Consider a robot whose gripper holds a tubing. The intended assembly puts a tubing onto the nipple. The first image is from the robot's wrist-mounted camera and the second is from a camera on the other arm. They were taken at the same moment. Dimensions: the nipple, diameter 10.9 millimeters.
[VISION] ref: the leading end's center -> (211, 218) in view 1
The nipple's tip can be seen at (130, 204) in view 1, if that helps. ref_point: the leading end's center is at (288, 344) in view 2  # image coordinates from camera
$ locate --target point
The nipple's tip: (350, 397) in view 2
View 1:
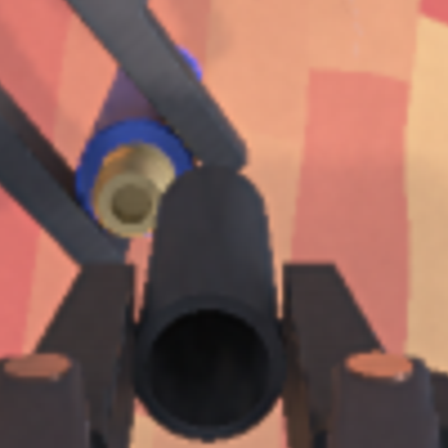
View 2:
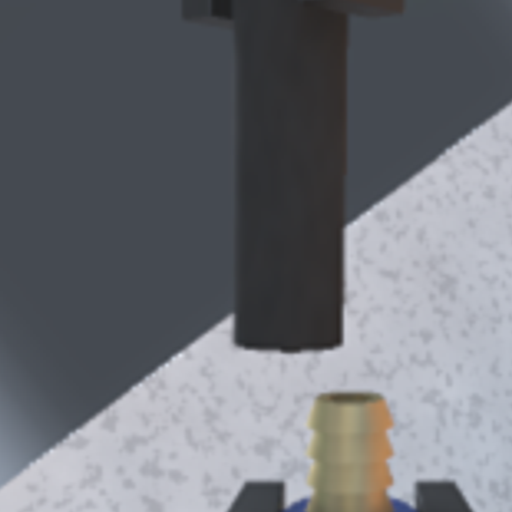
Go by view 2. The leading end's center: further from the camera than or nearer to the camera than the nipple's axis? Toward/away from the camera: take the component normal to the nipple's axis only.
further
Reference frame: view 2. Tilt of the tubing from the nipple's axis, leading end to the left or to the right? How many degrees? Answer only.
left, 1°
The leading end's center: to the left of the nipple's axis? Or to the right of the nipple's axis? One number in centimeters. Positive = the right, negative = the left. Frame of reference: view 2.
-0.77
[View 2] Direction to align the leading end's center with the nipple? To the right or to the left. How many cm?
right, 0.77 cm
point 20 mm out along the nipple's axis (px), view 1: (121, 247)
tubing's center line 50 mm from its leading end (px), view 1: (208, 366)
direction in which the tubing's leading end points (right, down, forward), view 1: [0.00, -0.15, 0.99]
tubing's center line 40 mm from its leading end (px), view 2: (290, 24)
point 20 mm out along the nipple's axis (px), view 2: (350, 232)
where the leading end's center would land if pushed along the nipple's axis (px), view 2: (288, 386)
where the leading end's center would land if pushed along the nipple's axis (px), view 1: (211, 207)
